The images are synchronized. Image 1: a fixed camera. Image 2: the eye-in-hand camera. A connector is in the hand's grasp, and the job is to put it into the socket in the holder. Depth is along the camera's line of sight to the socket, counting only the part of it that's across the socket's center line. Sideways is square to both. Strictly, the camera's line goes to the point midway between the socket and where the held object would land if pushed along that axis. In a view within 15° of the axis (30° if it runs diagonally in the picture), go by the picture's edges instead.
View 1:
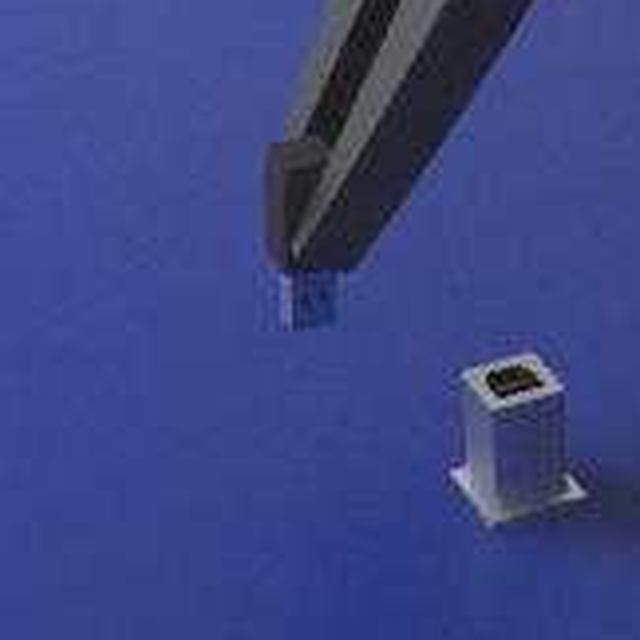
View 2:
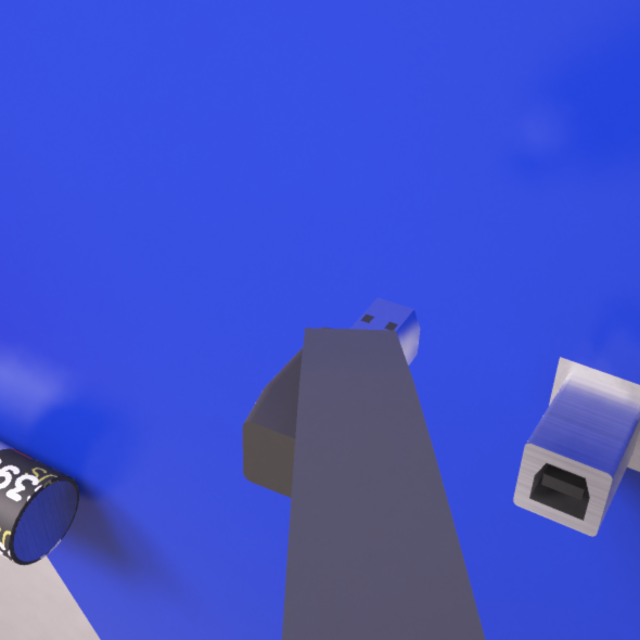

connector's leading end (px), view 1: (306, 317)
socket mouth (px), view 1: (512, 380)
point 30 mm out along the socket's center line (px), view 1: (503, 227)
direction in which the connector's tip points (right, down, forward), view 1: [0.03, 0.90, 0.43]
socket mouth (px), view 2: (560, 490)
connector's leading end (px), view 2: (394, 323)
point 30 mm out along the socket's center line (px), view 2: (485, 633)
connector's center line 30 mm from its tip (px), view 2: (289, 451)
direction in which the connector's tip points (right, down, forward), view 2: [0.41, -0.47, 0.78]
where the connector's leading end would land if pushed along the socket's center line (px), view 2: (416, 301)
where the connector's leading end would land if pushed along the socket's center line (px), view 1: (309, 352)
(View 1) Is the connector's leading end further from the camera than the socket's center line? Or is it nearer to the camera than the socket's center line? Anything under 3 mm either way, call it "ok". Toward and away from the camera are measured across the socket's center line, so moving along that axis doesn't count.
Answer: further
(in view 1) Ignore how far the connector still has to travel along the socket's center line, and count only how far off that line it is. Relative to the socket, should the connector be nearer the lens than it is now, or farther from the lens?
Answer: Nearer
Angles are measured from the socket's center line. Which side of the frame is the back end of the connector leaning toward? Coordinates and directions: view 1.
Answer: Right
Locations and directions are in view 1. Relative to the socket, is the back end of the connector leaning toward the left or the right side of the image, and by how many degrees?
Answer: Toward the right side, 3 degrees
